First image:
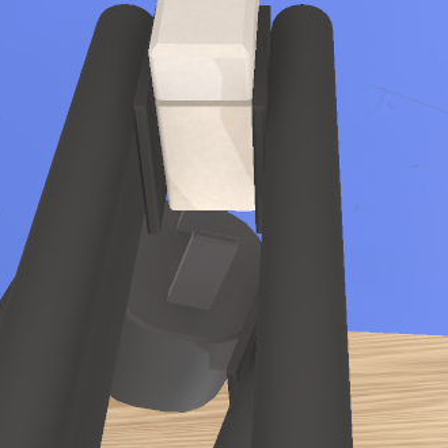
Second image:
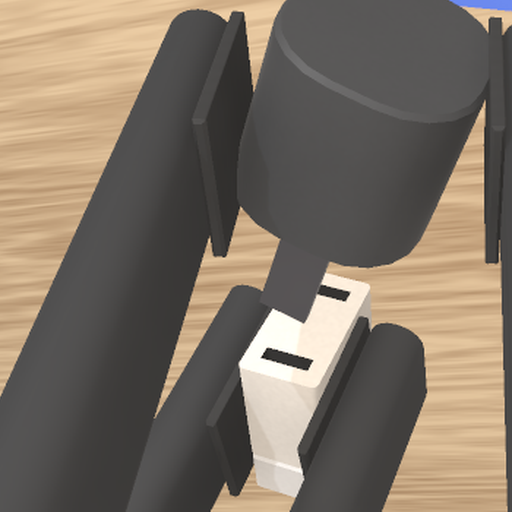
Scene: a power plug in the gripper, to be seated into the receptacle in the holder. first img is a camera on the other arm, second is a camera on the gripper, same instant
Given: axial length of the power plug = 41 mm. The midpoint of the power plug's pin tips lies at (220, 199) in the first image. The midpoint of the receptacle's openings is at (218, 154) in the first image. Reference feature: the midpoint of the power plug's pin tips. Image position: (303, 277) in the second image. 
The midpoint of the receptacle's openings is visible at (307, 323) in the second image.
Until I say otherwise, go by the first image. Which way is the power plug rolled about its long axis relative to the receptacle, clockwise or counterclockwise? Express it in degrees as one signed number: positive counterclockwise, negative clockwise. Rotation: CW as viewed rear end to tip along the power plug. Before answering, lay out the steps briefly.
Across its tip, its midline runs from (198, 194) to (242, 204)
Matched to the receptacle, that would run from (198, 195) to (242, 203)
So it's rolled about 1° counterclockwise
So: 1

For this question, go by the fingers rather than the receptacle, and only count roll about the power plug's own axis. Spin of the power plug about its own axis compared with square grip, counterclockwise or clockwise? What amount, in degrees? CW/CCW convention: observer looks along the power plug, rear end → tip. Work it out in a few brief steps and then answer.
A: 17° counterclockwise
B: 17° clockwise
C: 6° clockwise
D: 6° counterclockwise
Across its tip, its midline runs from (198, 194) to (242, 204)
Square in the fingers, that would run from (200, 189) to (241, 209)
So it's rolled about 17° clockwise
So: B

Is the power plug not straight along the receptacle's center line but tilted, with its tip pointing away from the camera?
No

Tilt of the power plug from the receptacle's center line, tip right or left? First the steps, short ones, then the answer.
Tip at (220, 199)
30 mm back along its center line: (174, 309)
If it were straight, that would be at (231, 321)
The difference has a component of 55.8 px left
At about 6.29 px/mm, that's 55.8 / 6.29 = 8.9 mm
Its rear end leans asin(8.9 / 30) = 17° that way, so its tip points right
So: Right
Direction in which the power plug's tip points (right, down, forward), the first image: [0.30, -0.68, -0.67]
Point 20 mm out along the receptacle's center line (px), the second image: (297, 214)
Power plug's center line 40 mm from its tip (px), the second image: (390, 42)
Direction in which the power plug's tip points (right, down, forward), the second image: [-0.32, 0.75, 0.58]
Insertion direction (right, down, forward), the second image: [-0.02, 0.82, 0.57]
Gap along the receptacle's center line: 9.1 mm
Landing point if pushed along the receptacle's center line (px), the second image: (308, 324)
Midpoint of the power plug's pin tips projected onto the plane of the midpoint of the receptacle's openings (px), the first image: (217, 154)

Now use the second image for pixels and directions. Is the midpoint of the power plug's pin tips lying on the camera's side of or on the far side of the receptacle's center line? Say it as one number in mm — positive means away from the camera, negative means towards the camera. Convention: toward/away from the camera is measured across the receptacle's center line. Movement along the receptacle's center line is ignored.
-0.1
